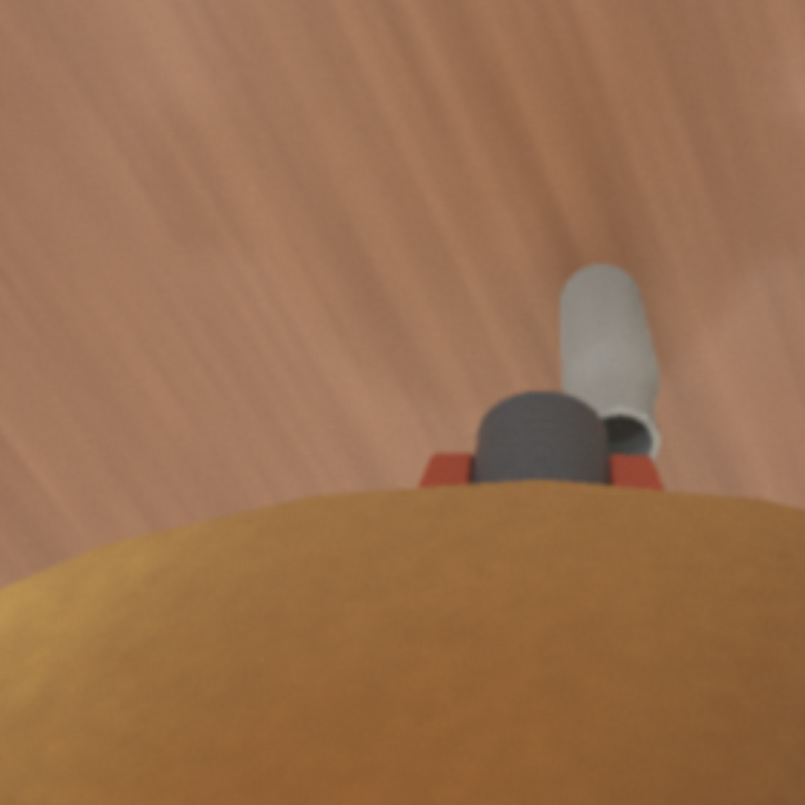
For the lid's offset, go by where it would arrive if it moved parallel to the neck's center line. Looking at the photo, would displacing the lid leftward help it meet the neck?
No
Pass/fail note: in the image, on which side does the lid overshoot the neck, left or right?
Left
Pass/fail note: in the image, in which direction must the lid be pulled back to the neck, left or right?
Right
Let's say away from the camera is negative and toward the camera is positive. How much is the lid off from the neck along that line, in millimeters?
+3.9 mm
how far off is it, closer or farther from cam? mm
closer, 3.9 mm
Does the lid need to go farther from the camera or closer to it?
Farther from the camera, by 3.9 mm.
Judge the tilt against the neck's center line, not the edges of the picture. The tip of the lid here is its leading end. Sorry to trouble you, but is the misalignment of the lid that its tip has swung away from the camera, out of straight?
No
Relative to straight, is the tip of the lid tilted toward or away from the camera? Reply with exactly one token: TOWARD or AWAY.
TOWARD
